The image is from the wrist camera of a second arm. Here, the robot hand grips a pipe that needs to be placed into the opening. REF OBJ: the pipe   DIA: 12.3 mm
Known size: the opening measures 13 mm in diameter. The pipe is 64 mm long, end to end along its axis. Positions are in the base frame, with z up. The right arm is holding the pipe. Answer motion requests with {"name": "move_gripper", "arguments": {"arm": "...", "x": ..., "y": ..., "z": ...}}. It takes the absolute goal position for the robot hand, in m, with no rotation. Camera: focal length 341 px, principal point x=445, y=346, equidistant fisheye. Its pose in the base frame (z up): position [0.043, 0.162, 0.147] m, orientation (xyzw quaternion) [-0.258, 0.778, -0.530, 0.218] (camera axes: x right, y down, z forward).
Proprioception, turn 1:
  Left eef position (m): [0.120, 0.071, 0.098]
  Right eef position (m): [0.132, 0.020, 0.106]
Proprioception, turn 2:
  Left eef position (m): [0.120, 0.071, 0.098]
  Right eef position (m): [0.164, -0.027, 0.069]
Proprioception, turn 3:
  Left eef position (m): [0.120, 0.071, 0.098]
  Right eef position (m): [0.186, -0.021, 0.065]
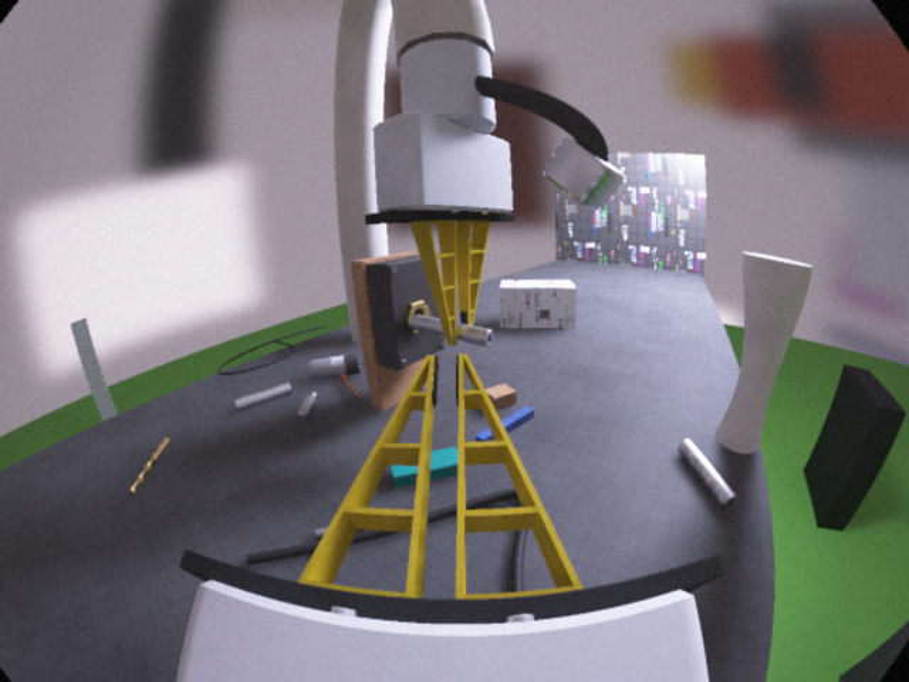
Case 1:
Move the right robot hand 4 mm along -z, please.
{"name": "move_gripper", "arguments": {"arm": "right", "x": 0.186, "y": -0.021, "z": 0.061}}
